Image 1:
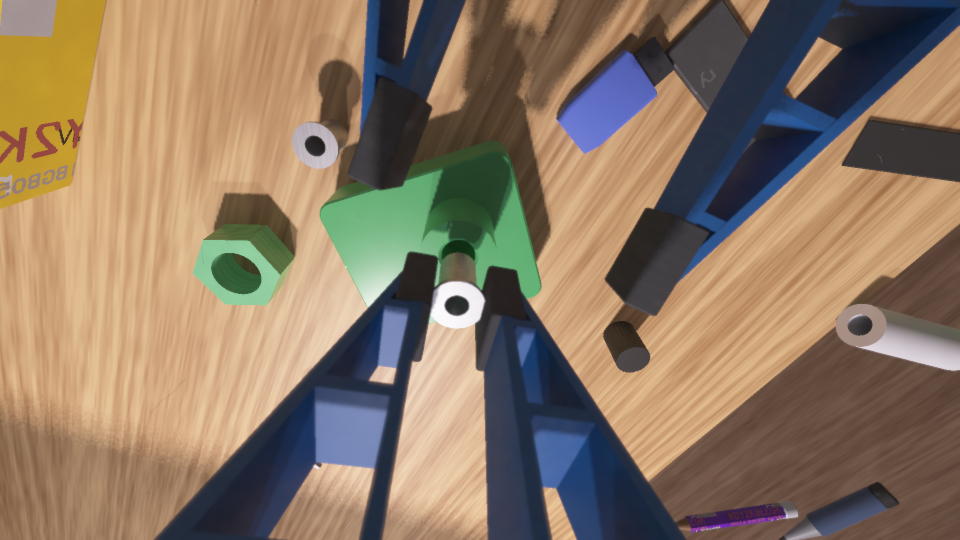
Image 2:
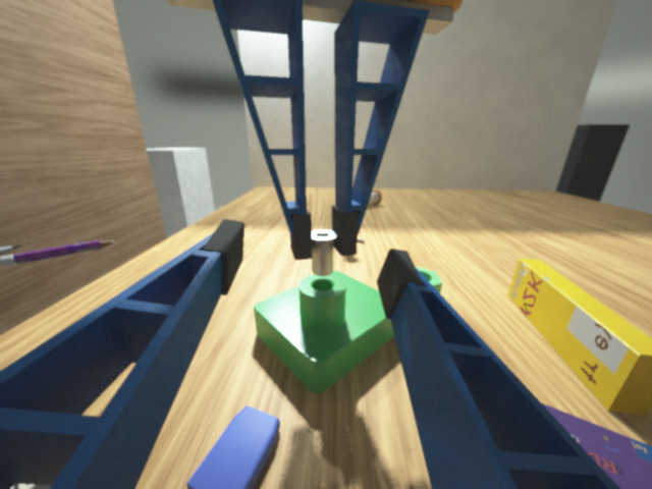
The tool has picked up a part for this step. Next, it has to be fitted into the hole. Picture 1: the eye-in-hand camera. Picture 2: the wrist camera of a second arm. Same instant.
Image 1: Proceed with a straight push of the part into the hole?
Yes. It's lined up and straight, so guide it straight in.
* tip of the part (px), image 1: (458, 268)
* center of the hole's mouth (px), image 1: (458, 256)
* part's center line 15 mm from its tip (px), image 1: (457, 293)
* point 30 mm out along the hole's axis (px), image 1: (456, 306)
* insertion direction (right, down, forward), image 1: [-0.02, -0.50, 0.87]
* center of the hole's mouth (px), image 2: (322, 284)
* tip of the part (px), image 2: (322, 271)
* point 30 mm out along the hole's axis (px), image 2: (322, 234)
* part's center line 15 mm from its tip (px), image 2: (322, 246)
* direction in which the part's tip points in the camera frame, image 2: [0.00, 0.93, 0.37]
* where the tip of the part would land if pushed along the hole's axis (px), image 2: (322, 284)
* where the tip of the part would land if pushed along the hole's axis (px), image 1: (458, 257)
